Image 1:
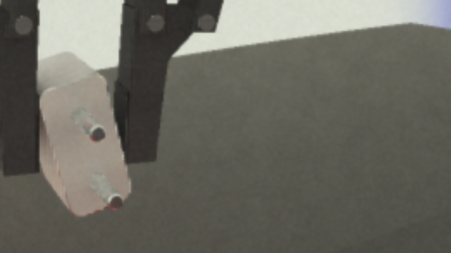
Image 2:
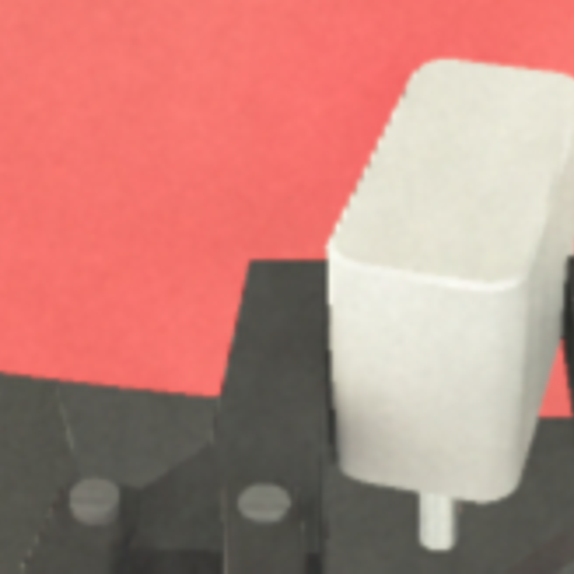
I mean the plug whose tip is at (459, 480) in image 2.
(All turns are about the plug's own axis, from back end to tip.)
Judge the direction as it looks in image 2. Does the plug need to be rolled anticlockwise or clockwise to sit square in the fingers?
anticlockwise
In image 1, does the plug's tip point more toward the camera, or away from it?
toward
